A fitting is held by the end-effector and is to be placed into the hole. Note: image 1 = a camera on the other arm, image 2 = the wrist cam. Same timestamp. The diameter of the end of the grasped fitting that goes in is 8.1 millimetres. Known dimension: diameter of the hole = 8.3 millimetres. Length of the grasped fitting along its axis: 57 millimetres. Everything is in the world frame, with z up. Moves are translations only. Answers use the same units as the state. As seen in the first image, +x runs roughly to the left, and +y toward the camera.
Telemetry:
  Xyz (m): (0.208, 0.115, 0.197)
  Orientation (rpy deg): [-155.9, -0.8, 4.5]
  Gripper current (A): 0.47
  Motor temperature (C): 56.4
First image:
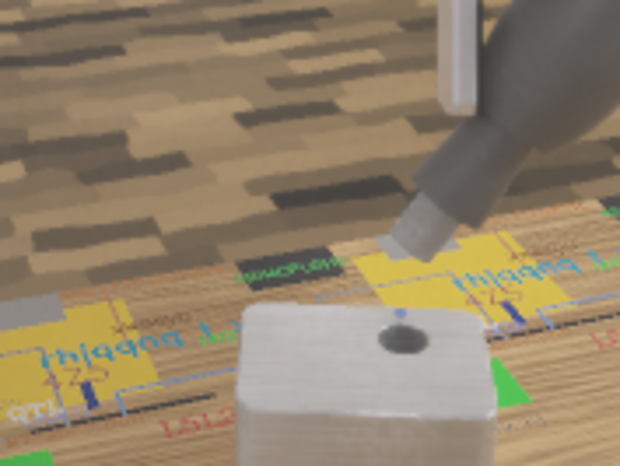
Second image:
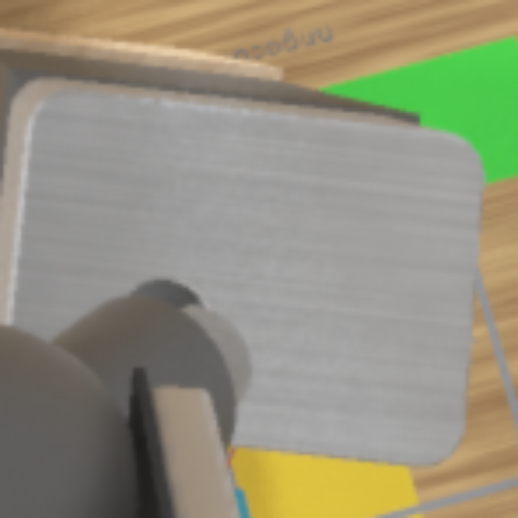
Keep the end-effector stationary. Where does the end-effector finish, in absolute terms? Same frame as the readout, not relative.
(0.208, 0.115, 0.197)
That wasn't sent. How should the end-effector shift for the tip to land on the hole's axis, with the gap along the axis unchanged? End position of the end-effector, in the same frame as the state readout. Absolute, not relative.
(0.208, 0.114, 0.197)
